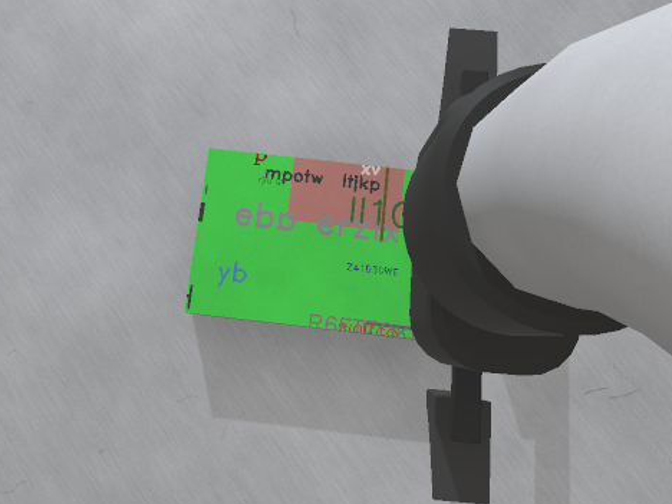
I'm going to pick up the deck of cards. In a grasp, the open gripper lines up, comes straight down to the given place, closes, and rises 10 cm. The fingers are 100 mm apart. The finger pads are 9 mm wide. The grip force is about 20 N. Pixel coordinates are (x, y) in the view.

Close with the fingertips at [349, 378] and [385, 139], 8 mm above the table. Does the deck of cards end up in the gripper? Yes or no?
Yes
